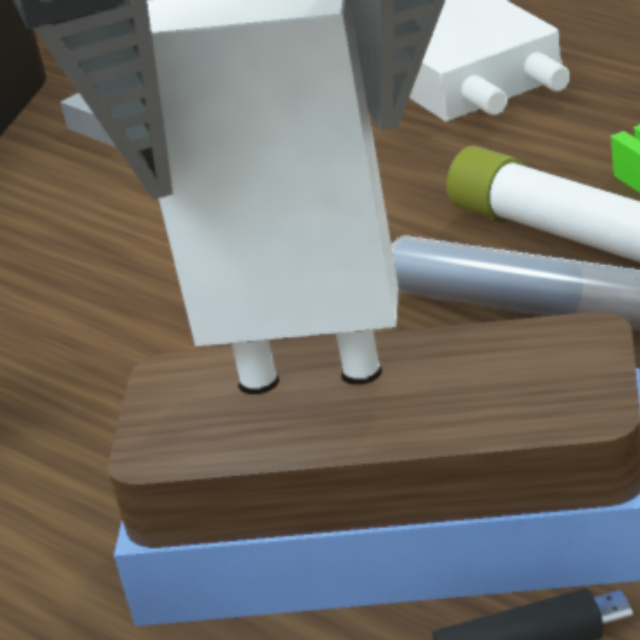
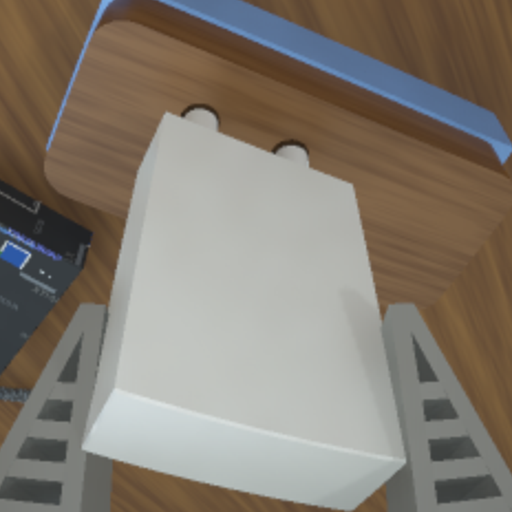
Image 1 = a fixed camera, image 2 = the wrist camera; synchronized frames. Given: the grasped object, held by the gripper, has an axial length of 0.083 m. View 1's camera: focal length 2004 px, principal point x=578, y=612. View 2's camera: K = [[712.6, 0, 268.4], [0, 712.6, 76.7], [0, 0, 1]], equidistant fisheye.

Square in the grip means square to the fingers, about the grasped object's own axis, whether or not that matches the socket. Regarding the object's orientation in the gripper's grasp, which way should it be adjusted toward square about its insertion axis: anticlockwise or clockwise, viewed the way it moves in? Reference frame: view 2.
Anticlockwise
